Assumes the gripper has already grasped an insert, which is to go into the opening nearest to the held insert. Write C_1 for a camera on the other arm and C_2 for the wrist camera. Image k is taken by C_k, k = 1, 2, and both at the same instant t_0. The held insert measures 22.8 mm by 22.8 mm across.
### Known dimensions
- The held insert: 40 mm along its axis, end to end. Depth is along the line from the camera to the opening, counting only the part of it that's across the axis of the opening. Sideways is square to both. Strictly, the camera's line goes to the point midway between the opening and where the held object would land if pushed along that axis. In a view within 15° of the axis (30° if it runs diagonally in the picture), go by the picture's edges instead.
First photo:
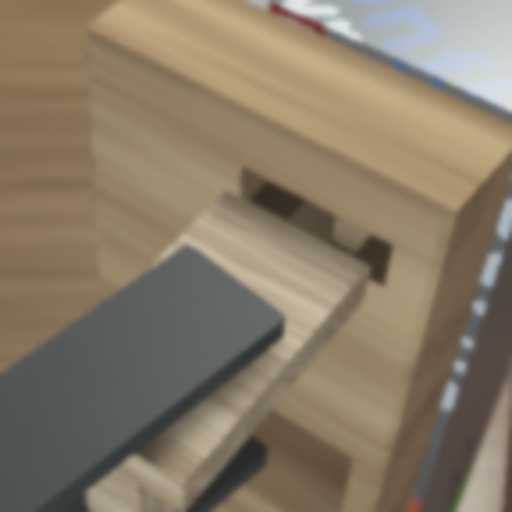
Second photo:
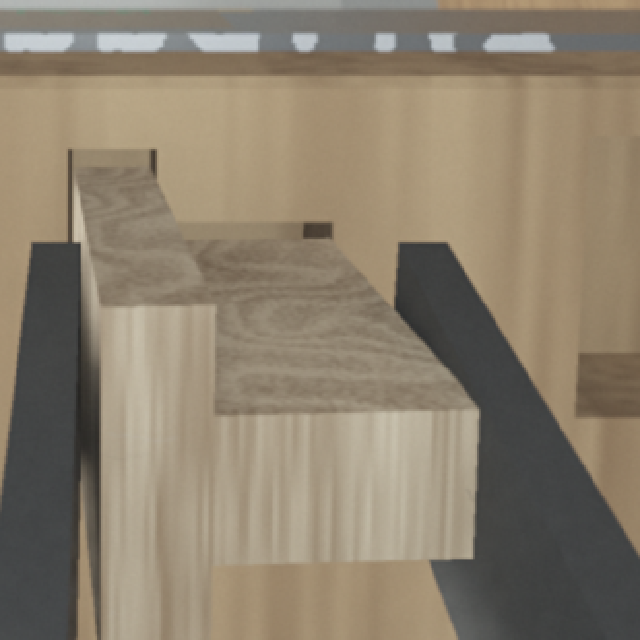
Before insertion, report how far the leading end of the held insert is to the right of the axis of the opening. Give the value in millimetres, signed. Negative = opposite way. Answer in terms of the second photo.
-0.1

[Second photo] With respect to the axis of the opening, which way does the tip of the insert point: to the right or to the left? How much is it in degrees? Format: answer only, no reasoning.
left, 3 degrees

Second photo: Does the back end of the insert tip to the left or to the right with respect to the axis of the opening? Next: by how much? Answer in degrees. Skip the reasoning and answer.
right, 3 degrees
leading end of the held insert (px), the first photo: [291, 283]
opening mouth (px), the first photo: [306, 267]
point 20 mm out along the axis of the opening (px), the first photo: [223, 354]
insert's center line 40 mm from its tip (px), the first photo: [111, 483]
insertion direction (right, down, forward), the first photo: [0.60, -0.63, 0.49]
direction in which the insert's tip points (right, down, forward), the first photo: [0.60, -0.67, 0.44]
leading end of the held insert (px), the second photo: [201, 291]
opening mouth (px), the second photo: [199, 279]
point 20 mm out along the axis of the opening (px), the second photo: [218, 353]
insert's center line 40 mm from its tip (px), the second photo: [291, 488]
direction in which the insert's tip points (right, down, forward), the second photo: [-0.06, -0.14, 0.99]
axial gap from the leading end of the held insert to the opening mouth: 3.9 mm
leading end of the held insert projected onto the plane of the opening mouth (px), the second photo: [198, 278]
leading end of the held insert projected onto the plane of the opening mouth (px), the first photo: [306, 267]
